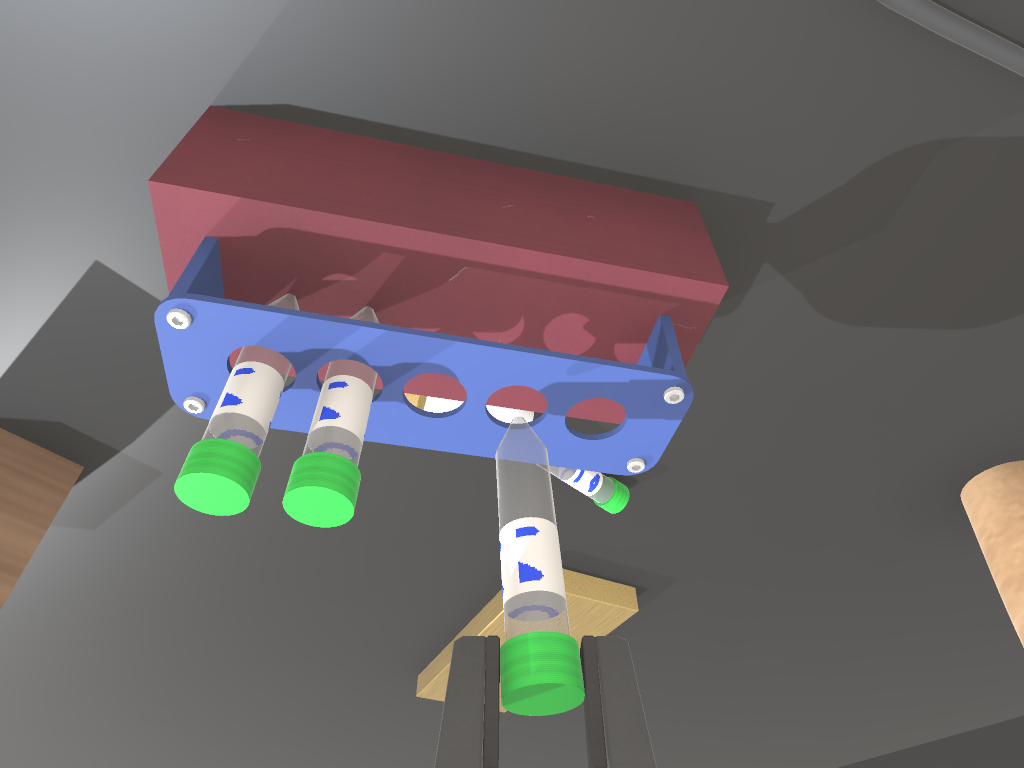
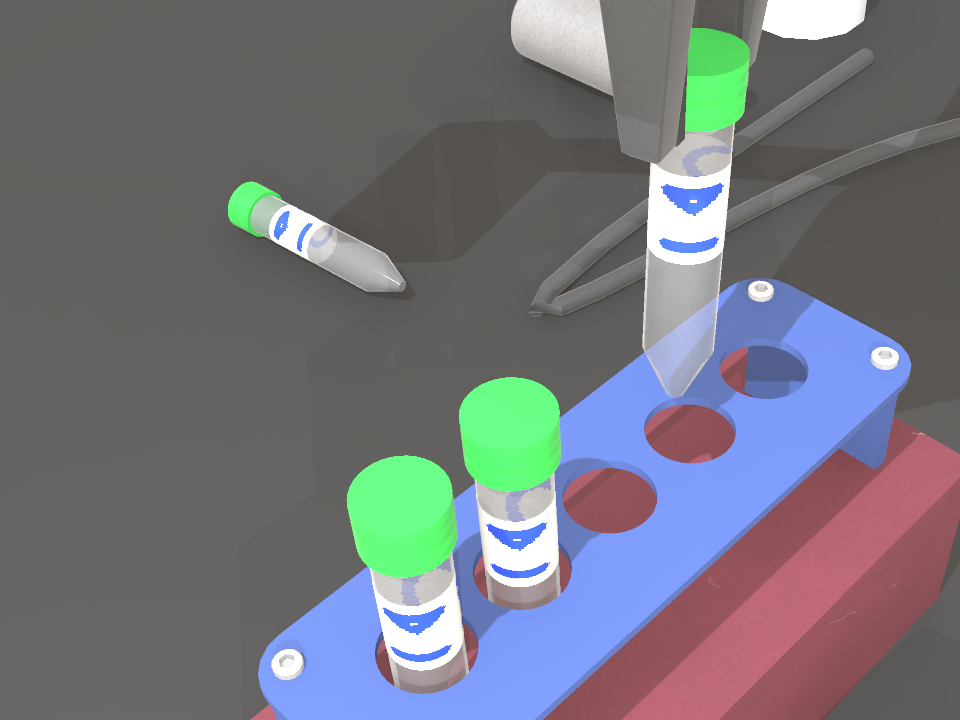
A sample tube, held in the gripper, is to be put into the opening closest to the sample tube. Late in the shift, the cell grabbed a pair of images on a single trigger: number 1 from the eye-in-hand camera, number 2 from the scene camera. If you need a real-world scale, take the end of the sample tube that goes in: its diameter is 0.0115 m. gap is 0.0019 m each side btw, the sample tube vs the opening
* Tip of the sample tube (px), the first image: (518, 420)
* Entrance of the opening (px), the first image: (516, 408)
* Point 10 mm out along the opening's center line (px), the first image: (517, 439)
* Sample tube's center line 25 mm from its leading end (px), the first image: (526, 510)
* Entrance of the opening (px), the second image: (689, 429)
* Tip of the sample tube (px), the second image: (674, 392)
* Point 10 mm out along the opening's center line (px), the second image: (691, 387)
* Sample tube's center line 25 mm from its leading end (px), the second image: (683, 271)
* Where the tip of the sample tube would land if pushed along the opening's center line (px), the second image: (673, 421)
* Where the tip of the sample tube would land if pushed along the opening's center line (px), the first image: (518, 398)

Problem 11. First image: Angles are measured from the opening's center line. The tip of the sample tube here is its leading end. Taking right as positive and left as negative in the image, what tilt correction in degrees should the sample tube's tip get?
3.4°

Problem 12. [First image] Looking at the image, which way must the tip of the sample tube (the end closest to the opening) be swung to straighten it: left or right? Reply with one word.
right

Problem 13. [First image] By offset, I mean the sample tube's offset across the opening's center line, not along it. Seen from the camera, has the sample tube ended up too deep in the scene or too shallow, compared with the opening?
Too shallow
